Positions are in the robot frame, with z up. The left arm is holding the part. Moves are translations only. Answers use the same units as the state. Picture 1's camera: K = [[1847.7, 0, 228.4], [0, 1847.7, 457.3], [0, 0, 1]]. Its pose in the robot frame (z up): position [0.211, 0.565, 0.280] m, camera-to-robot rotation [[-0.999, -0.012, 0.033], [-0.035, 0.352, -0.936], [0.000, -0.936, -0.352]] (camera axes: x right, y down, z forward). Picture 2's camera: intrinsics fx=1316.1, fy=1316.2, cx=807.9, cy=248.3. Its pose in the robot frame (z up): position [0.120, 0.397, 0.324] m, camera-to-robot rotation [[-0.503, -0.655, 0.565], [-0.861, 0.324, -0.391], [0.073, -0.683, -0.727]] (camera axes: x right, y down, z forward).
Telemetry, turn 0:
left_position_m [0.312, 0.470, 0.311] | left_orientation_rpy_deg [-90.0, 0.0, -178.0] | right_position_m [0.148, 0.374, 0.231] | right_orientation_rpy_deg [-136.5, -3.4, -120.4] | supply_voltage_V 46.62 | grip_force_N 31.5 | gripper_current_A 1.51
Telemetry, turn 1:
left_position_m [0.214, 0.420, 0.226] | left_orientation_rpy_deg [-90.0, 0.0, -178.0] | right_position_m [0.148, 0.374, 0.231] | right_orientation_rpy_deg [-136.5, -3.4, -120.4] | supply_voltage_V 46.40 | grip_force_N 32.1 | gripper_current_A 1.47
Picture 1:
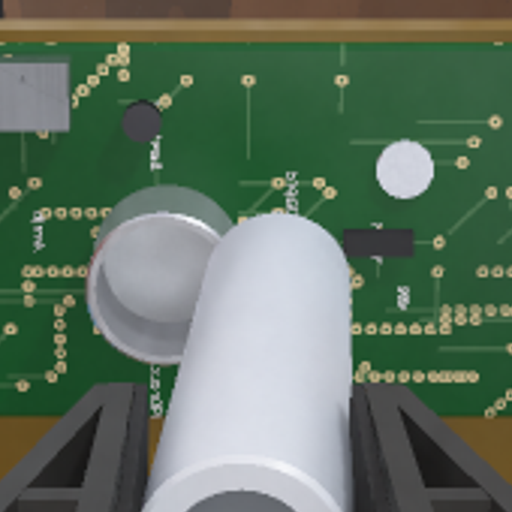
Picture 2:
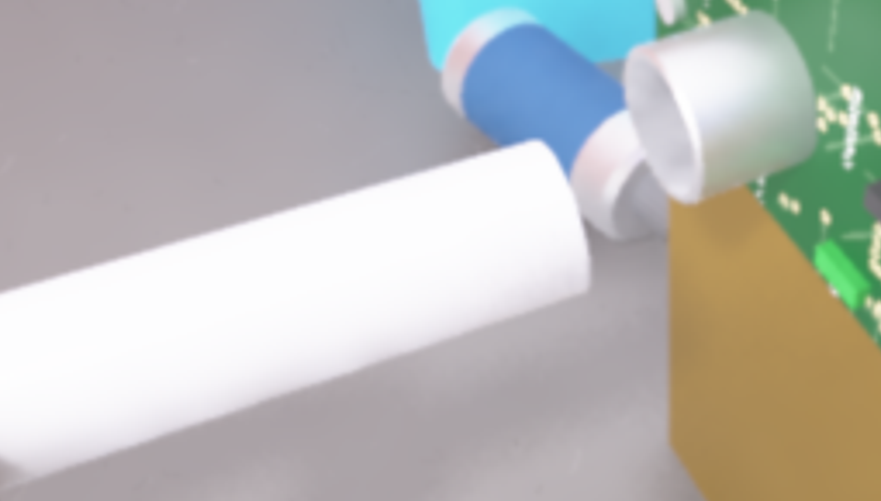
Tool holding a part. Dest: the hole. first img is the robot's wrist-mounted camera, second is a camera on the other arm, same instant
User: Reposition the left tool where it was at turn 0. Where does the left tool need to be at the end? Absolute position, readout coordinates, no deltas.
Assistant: [0.312, 0.470, 0.311]
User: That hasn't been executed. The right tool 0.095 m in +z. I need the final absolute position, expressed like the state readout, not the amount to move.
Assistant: [0.148, 0.374, 0.326]
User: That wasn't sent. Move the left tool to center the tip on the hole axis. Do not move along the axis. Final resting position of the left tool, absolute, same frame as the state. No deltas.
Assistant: [0.227, 0.420, 0.220]
